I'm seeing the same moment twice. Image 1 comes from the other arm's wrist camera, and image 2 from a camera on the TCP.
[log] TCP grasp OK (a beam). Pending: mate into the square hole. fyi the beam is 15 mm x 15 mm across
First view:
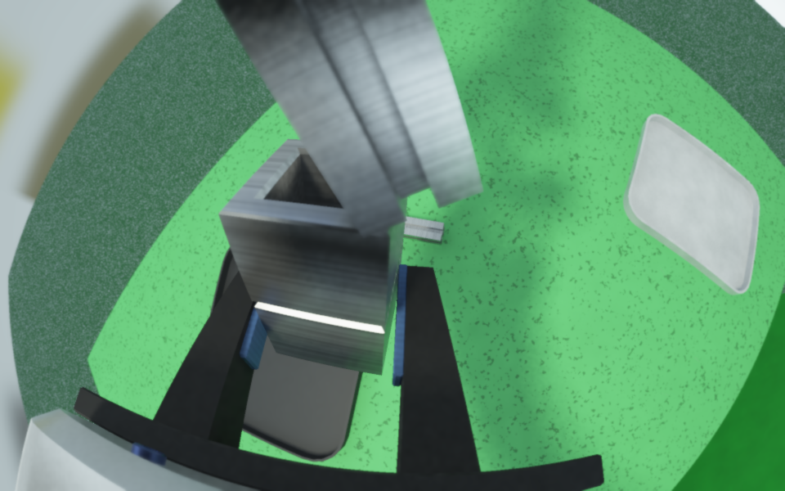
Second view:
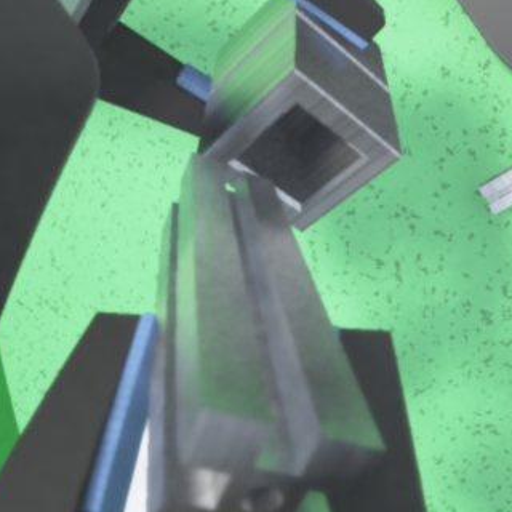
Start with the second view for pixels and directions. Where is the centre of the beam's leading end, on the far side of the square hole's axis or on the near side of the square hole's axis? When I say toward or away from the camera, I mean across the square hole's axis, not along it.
Far side
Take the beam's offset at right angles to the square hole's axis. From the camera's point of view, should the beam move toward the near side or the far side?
Toward the near side.
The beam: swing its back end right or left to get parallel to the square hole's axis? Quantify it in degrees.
Left, 7°
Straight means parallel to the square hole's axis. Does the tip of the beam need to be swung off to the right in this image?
Yes.
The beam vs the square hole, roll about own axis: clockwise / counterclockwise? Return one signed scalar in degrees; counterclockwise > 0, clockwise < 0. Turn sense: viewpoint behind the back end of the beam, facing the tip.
17
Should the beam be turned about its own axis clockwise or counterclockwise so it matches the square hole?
Clockwise
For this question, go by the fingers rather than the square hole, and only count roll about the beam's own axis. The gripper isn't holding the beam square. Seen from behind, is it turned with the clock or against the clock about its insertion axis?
It's turned with the clock.
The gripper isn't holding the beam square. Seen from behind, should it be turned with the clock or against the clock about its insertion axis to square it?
It should be turned against the clock.
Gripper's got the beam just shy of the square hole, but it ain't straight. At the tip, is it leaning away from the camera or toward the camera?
Away
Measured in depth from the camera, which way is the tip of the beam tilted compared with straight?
Away from the camera
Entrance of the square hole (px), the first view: (325, 173)
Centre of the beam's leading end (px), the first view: (410, 179)
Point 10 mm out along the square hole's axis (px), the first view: (321, 116)
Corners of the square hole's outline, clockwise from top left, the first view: (299, 149), (381, 157), (360, 207), (261, 195)
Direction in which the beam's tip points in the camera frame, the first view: [0.36, 0.63, 0.69]
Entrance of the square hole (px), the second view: (298, 160)
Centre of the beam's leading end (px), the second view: (216, 204)
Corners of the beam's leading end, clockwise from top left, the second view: (191, 151), (272, 180), (240, 255), (161, 229)
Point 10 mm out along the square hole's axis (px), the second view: (298, 198)
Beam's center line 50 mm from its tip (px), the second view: (239, 365)
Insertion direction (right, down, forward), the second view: [-0.03, -0.77, 0.64]
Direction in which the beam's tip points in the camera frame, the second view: [-0.20, -0.45, 0.87]
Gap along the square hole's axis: 4.5 mm
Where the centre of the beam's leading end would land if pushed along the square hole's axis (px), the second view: (218, 188)
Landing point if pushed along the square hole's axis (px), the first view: (407, 206)
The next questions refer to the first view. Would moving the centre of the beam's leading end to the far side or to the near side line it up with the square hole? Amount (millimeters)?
Far side, 9.4 mm
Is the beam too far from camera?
No
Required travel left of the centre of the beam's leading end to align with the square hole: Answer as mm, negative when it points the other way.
12.5
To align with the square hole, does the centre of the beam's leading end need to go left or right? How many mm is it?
Left, 12.5 mm
